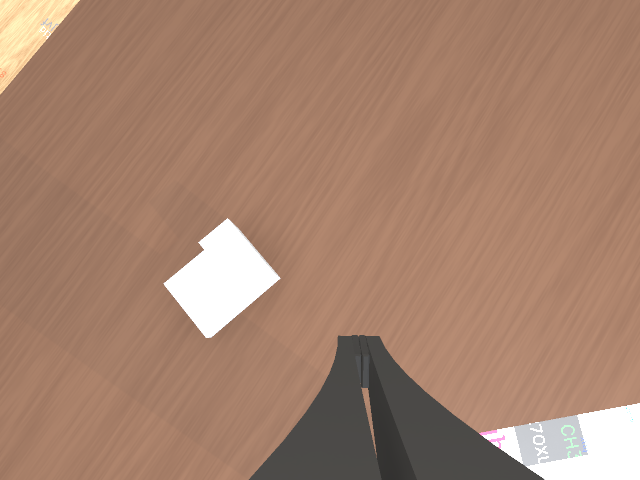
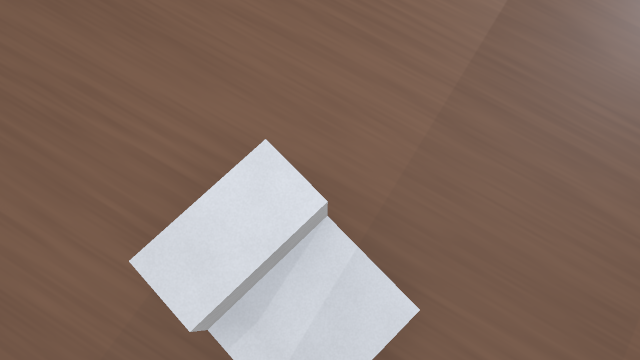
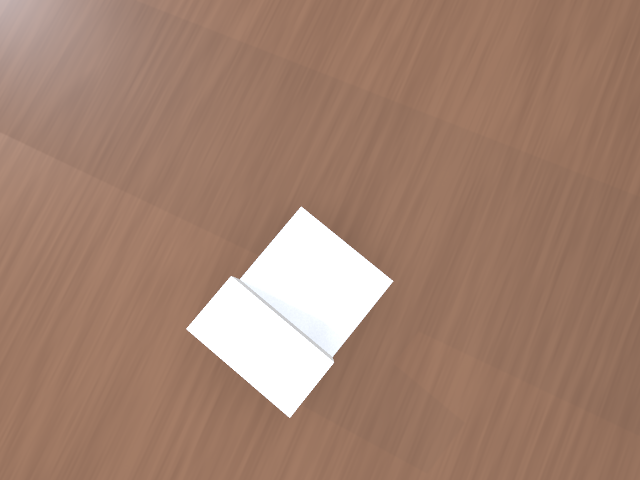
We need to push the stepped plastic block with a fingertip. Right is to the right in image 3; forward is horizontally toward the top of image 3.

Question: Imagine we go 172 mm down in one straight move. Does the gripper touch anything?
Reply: No.
